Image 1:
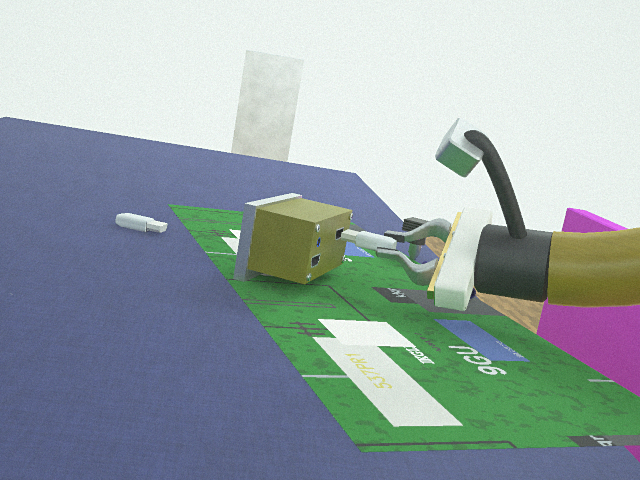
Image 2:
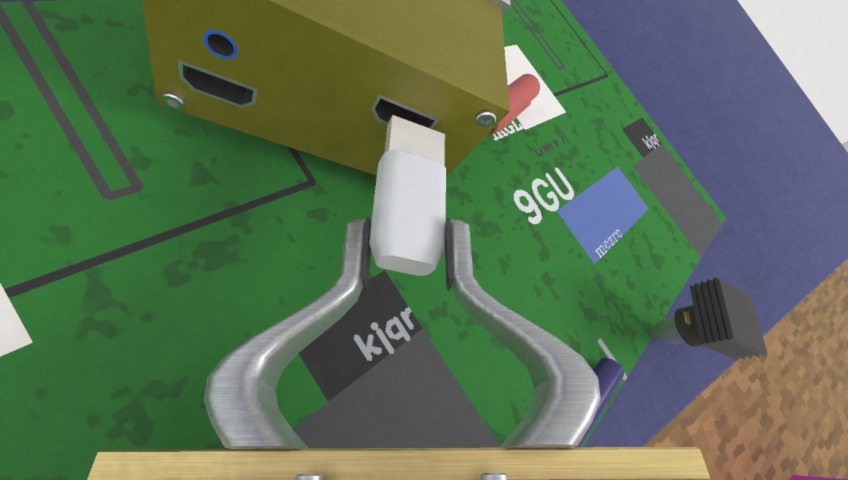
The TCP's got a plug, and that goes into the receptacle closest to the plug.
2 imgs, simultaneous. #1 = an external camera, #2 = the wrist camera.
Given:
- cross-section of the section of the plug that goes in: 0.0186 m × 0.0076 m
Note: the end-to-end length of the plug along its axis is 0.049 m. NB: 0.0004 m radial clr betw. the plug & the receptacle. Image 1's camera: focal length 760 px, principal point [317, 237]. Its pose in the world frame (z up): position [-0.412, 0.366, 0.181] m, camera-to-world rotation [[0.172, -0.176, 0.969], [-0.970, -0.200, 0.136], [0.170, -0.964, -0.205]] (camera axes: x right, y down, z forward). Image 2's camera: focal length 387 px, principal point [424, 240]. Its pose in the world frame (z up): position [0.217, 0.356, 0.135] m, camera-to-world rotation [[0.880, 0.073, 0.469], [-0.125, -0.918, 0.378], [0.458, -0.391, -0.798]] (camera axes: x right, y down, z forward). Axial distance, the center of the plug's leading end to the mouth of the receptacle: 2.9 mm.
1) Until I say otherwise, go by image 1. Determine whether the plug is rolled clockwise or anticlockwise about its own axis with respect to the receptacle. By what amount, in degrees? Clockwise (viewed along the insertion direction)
Anticlockwise, 2 degrees

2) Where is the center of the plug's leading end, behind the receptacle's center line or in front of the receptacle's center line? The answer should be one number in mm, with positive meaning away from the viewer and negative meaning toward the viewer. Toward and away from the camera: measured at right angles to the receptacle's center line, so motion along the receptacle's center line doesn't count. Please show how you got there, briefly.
Image 1: leading end at [343, 234], receptacle at [339, 233]
Image 2: leading end at [414, 131], receptacle at [403, 118]
Let g be the gap along the axis, d the offset away from image 1's camera, and s the offset downward in image 1
s ≈ -0.1 mm
In image 1 it looks 4.2 mm out along the axis: 0.96 g + 0.29 d = 4.2
In image 2 it looks 4.2 mm across the axis (right is positive): 0.84 d - 0.54 s = 4.2
Solving: g = 2.9 mm, d = 4.9 mm
Answer: 4.9
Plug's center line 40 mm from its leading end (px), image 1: [384, 244]
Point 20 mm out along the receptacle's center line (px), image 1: [359, 238]
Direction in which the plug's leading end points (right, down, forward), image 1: [-0.92, -0.23, 0.31]
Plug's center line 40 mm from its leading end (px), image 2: [407, 238]
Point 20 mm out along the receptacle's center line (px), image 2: [398, 166]
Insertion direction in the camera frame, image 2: [0.04, -0.89, 0.46]
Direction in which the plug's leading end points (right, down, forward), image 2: [0.04, -0.89, 0.46]
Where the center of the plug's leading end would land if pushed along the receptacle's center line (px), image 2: [415, 125]
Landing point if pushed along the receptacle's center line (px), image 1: [340, 234]

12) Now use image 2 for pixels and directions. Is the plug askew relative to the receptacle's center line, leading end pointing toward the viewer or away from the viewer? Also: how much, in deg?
0 degrees
